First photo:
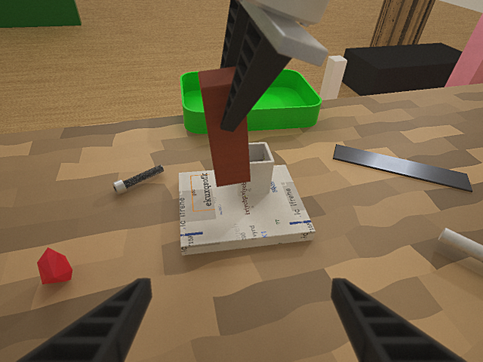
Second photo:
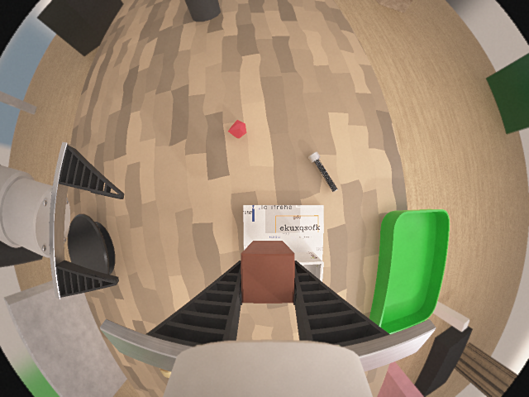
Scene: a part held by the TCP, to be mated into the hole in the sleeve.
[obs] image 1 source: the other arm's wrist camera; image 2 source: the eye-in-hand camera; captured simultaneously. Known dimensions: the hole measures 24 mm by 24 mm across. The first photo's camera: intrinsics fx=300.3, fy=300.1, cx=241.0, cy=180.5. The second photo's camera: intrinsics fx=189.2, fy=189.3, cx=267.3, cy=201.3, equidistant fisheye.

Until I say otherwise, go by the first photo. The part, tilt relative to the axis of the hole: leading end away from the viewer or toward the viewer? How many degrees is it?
1° away
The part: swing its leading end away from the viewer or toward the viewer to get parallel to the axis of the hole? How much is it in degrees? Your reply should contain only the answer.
1° toward
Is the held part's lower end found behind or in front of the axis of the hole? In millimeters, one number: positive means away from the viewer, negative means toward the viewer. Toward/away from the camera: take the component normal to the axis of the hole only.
-40.0
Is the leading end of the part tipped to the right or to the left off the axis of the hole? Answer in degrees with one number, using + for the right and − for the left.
6
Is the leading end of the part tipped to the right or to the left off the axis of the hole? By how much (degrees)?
6° right
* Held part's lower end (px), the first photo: (231, 174)
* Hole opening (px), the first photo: (253, 152)
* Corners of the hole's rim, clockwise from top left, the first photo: (237, 145), (264, 143), (271, 160), (242, 162)
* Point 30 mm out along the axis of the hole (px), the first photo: (256, 121)
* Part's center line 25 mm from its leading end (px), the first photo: (228, 145)
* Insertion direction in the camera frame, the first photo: [-0.05, 0.75, 0.66]
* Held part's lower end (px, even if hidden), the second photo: (267, 254)
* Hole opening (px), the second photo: (307, 277)
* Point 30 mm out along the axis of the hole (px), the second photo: (315, 291)
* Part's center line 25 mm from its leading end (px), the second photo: (267, 260)
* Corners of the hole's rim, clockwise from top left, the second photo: (294, 265), (320, 264), (319, 288), (293, 289)
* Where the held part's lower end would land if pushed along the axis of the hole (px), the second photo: (267, 252)
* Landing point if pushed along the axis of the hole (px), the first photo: (231, 183)
